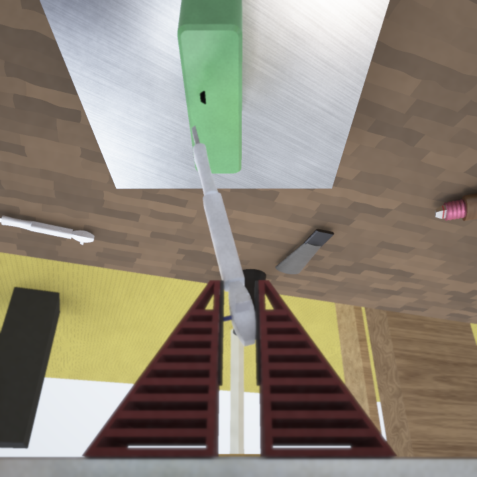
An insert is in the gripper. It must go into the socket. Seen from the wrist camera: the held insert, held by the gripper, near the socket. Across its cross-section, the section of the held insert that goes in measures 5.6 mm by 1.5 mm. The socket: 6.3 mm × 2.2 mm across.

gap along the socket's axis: 12 mm

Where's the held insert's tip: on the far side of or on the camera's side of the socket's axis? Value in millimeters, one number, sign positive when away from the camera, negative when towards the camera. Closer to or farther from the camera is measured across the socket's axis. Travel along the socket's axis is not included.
6

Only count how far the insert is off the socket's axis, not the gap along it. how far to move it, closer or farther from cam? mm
closer, 6 mm
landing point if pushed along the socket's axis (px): [195, 109]

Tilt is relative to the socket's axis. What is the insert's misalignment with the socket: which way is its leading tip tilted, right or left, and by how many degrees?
Left, 13.6 degrees
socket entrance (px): [202, 97]
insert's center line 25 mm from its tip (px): [207, 182]

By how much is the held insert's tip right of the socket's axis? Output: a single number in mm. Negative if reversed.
-2

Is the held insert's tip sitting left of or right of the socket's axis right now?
left
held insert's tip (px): [194, 131]

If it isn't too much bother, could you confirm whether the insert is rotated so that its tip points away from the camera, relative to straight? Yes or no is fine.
Yes

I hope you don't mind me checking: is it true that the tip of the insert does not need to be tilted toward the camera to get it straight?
No
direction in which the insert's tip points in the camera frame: [-0.24, -0.83, 0.50]
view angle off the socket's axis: 40.1 degrees

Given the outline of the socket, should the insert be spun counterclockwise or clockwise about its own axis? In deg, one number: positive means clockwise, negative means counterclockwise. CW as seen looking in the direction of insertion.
0.0
